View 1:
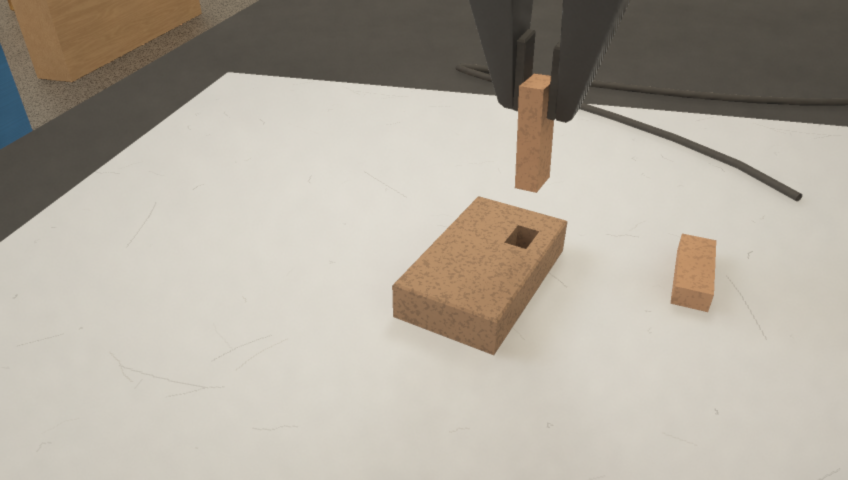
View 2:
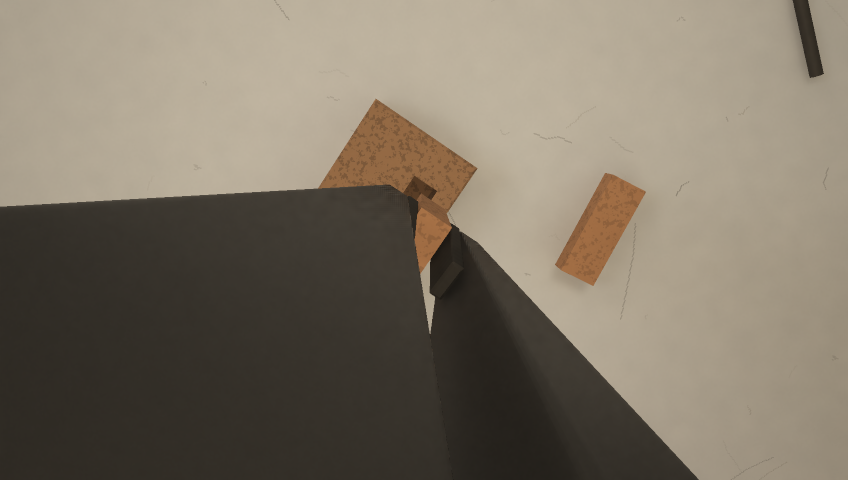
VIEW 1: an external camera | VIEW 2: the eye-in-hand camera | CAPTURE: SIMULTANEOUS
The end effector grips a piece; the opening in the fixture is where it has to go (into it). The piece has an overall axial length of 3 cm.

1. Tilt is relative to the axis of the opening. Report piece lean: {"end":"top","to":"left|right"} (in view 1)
{"end":"top","to":"left"}
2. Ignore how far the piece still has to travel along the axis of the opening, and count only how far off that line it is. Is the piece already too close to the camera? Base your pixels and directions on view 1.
Yes
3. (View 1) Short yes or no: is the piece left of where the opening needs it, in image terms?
No
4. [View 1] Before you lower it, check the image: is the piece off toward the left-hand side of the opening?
No
